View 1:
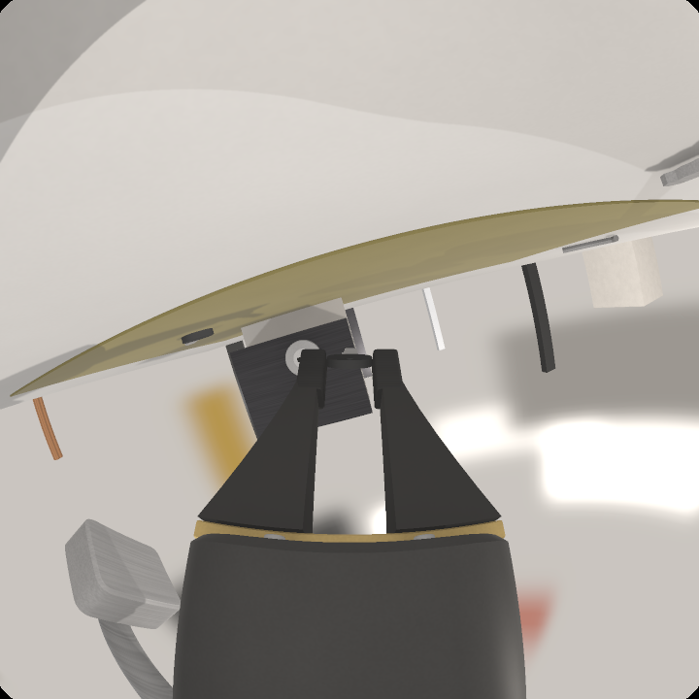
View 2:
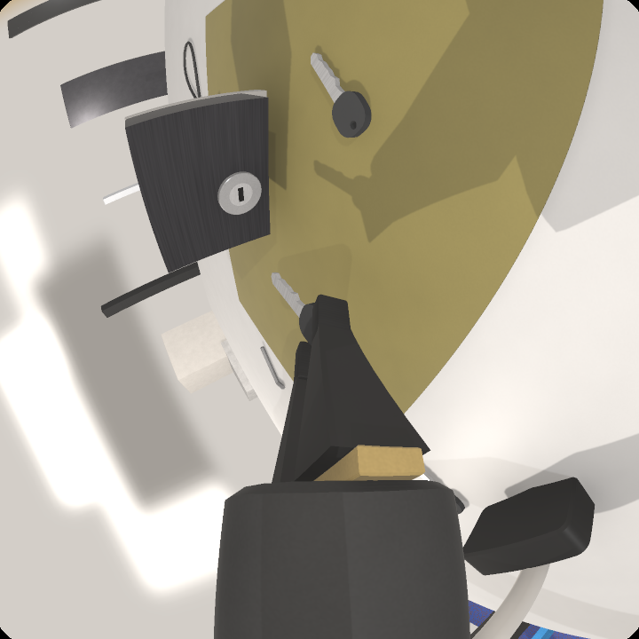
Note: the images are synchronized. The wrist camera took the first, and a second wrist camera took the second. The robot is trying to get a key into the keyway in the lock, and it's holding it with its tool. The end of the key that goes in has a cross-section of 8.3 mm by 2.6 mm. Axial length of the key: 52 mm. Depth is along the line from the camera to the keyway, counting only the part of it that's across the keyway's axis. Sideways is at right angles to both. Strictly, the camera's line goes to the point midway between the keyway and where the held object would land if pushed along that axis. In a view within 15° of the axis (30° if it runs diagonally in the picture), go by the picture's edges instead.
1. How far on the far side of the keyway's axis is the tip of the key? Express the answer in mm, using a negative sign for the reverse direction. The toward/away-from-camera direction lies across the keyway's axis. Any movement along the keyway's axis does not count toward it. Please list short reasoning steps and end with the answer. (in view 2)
Tip at [273, 274], keyway at [241, 194]
Gap along the axis ≈ 36.7 mm
Pushed straight in, it lands at [247, 241]
Its miss has a component of 39.4 px away from the camera
Scale that way ≈ 1.29 px/mm
Offset = 39.4 / 1.29 = 30.5 mm
So: 30.5
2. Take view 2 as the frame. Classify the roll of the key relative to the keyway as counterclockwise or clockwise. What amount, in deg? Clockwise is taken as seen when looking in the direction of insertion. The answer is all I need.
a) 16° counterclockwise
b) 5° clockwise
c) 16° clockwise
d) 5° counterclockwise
c
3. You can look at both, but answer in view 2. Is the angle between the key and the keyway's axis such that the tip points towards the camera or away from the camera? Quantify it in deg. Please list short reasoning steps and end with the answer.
Tip at [273, 274]
30 mm back along its center line: [301, 309]
If it were straight, that would be at [301, 309]
The difference has a component of 0.0 px away from the camera
At about 1.07 px/mm, that's 0.0 / 1.07 = 0.0 mm
Its tail end leans asin(0.0 / 30) = 0° that way
So: 0°
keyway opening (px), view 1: [303, 358]
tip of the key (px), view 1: [349, 350]
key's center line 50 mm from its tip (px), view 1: [349, 363]
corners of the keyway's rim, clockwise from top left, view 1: [296, 358], [308, 354], [309, 359], [298, 362]
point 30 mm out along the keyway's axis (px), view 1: [295, 365]
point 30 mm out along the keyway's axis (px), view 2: [263, 216]
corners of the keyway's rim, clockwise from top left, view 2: [237, 188], [243, 187], [244, 200], [239, 202]
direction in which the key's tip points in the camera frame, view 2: [-0.57, -0.68, 0.47]
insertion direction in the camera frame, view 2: [-0.57, -0.68, 0.47]
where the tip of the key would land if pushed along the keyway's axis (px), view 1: [349, 344]
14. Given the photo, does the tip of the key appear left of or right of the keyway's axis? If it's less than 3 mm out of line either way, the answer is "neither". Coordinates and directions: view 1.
right
